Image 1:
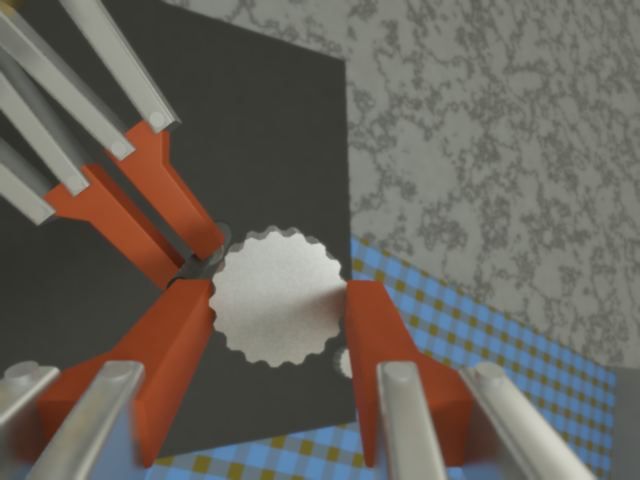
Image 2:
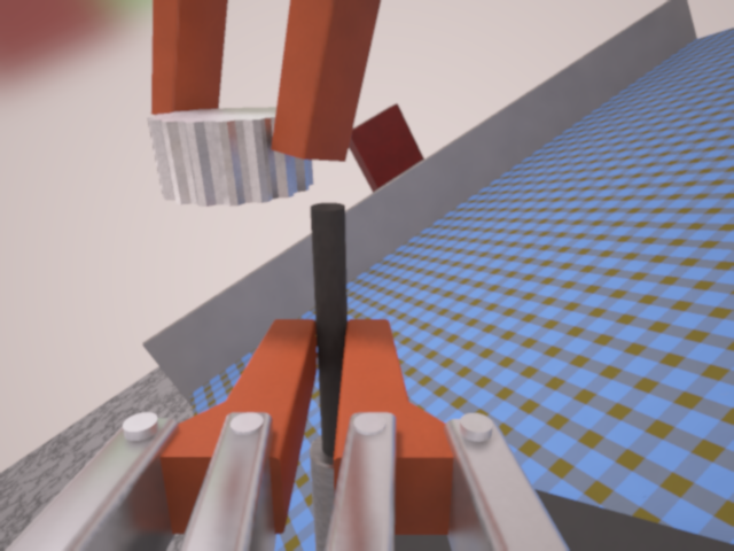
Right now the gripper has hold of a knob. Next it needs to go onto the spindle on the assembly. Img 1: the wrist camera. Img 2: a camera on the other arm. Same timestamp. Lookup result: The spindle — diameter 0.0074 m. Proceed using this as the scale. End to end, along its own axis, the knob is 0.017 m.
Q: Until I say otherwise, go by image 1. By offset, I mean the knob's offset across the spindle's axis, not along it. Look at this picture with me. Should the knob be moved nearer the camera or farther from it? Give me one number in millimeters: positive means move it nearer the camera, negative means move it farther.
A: -8.3 mm

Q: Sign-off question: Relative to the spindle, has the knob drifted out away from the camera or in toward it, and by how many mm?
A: In toward the camera, 8.3 mm

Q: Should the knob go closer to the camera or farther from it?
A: Farther

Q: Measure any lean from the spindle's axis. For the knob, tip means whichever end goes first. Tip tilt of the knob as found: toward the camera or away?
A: As found, the tip is tilted 2° away from the camera.

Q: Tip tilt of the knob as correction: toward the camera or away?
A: As correction, the tip should be tilted 2° toward the camera.

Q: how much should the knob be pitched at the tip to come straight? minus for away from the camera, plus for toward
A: +2°

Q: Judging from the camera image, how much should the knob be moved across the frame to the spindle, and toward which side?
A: 26.7 mm toward the left

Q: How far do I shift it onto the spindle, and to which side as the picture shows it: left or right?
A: 26.7 mm to the left
